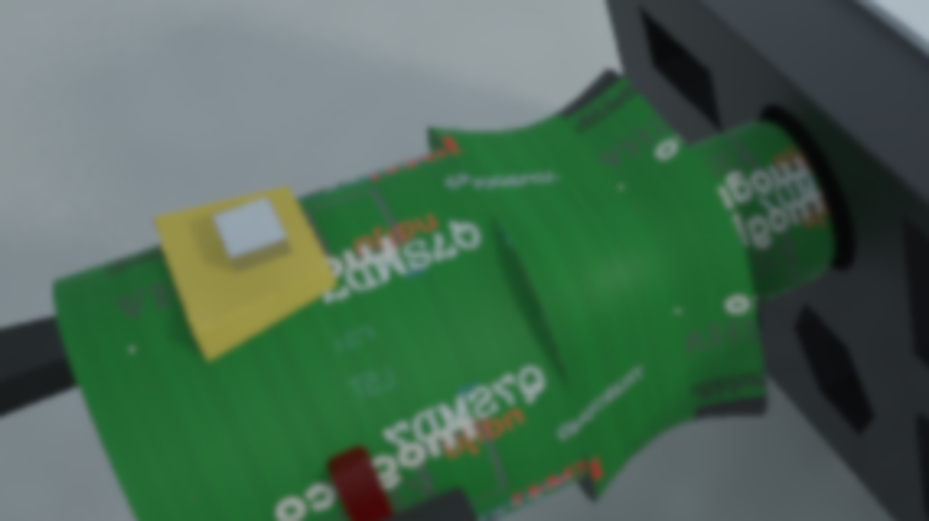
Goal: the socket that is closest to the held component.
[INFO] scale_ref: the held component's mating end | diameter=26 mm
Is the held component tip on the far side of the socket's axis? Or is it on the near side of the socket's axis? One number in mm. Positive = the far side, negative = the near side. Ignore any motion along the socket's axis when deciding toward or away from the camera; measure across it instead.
5.2
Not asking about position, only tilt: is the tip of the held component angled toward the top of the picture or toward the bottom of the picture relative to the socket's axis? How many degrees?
Down, 3°
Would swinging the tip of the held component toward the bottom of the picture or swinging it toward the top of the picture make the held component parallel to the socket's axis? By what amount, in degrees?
Up, 3°
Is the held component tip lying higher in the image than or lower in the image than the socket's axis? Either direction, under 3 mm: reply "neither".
neither
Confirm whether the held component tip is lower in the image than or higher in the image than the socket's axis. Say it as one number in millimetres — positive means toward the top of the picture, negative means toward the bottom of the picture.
-0.3
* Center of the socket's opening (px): (805, 188)
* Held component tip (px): (791, 197)
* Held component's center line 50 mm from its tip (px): (458, 336)
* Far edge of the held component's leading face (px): (768, 208)
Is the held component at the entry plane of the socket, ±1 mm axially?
Yes
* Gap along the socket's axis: 0.7 mm
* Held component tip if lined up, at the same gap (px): (801, 190)
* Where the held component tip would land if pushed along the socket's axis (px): (795, 195)
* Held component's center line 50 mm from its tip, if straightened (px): (465, 352)
